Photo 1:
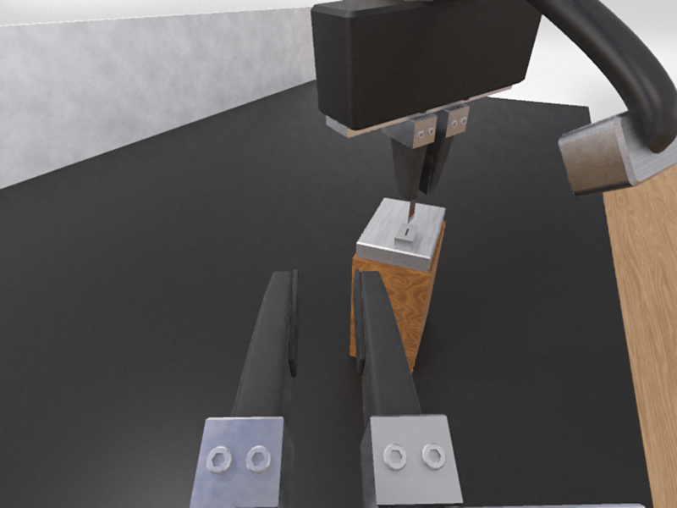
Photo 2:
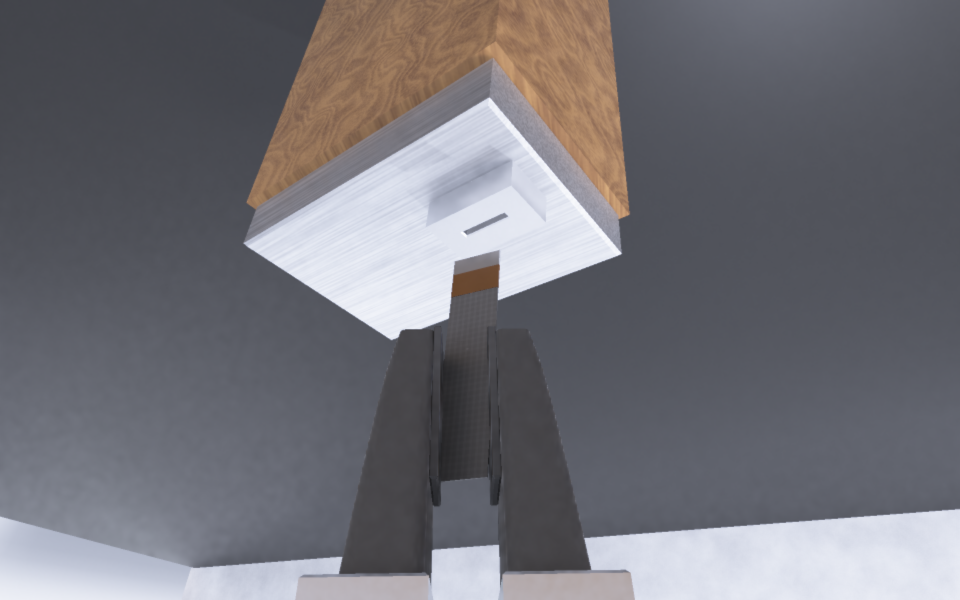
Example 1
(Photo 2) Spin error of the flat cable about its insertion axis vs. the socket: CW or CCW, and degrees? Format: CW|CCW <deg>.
CW 11

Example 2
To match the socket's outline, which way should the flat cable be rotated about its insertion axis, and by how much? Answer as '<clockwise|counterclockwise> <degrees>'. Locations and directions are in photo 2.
counterclockwise 11

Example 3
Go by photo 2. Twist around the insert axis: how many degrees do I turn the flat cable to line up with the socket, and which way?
11°, counterclockwise

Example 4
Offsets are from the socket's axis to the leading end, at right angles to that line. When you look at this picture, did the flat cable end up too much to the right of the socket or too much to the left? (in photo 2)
left

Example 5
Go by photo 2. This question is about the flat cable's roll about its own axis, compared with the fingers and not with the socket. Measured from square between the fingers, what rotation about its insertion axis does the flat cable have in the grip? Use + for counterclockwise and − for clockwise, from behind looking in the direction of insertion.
27°

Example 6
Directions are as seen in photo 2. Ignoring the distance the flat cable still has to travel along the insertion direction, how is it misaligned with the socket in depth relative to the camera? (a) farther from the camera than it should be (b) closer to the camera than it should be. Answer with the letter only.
b

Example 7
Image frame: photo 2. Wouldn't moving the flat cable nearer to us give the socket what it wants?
No
